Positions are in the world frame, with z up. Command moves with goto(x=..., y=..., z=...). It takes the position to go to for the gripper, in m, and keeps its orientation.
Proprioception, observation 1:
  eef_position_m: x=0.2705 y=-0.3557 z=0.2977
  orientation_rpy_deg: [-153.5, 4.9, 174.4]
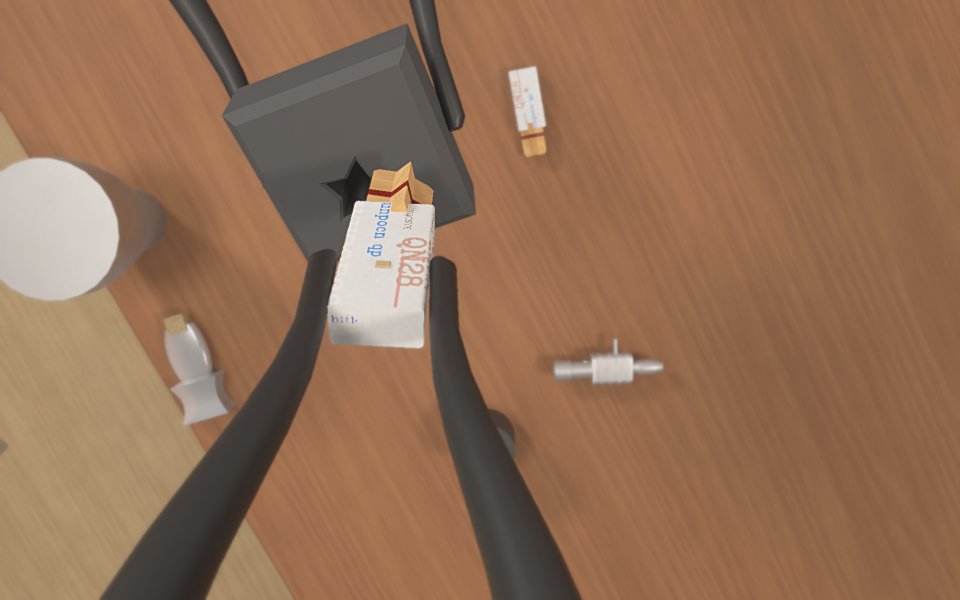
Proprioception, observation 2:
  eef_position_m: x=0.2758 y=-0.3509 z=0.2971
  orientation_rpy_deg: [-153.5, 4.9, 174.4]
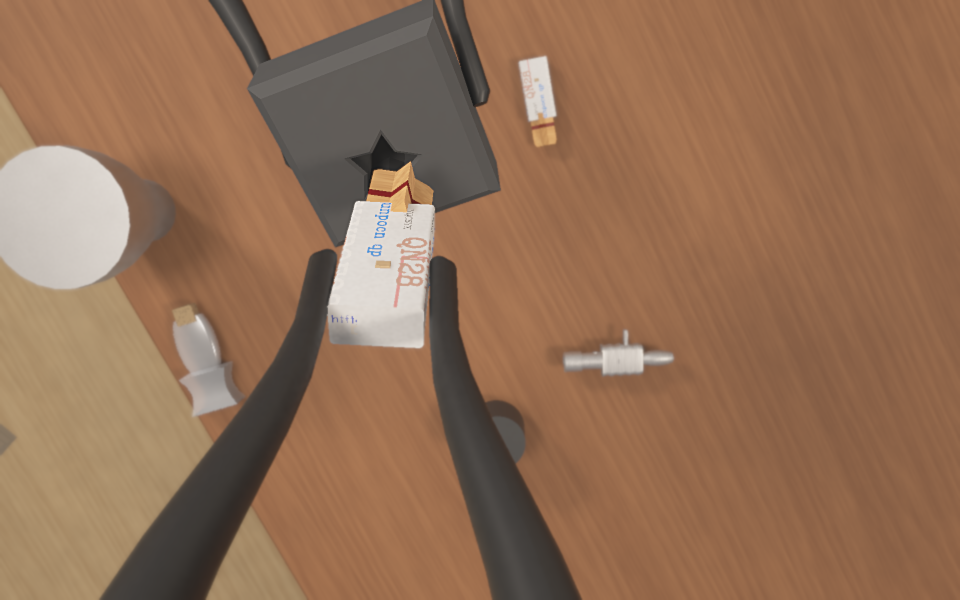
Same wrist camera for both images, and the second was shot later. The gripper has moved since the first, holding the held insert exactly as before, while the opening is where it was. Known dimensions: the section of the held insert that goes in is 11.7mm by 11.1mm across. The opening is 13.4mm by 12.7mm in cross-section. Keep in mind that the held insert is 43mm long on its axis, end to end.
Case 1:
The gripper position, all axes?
x=0.2758 y=-0.3509 z=0.2971
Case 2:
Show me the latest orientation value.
[-153.5, 4.9, 174.4]
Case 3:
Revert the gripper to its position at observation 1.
goto(x=0.2705, y=-0.3557, z=0.2977)
